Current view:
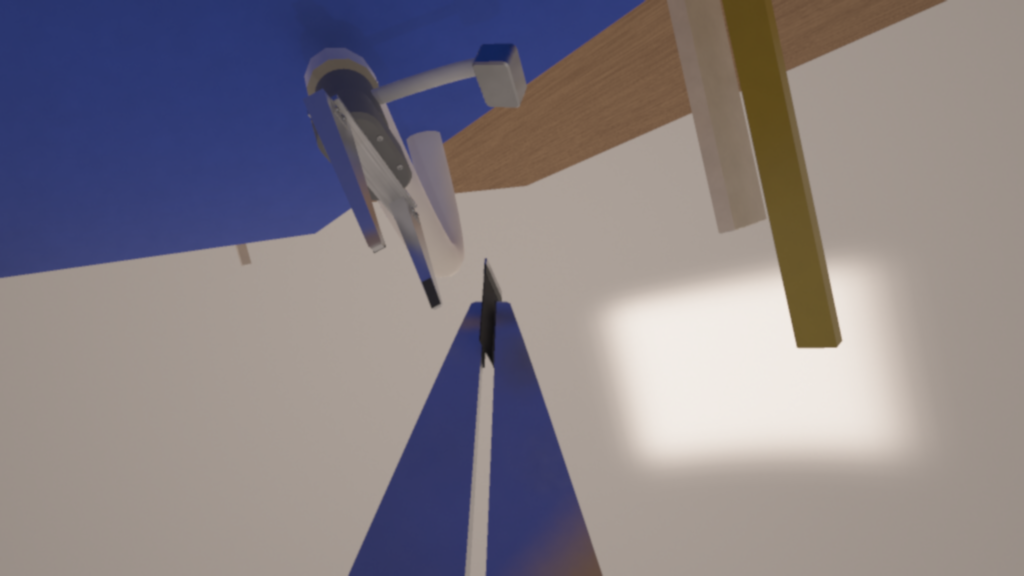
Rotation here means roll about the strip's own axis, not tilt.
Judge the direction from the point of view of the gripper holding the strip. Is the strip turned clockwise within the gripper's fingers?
No
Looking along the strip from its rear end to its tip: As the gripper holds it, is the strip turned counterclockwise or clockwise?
Counterclockwise
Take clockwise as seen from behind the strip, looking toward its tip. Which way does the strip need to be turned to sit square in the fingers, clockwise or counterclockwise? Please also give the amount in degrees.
Clockwise, 18°
